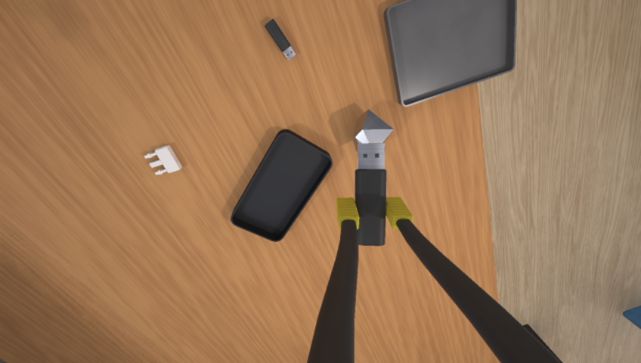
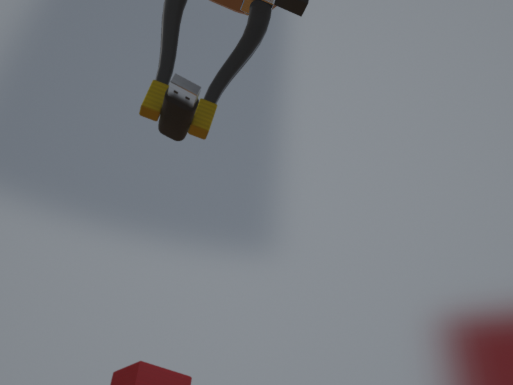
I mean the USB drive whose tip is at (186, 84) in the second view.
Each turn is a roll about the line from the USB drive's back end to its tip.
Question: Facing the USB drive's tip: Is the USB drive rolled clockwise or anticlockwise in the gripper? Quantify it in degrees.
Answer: clockwise, 7 degrees

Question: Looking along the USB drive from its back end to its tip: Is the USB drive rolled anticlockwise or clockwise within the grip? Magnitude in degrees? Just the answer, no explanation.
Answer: anticlockwise, 7 degrees

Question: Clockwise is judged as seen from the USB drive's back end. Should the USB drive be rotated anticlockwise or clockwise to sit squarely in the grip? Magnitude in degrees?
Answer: clockwise, 7 degrees
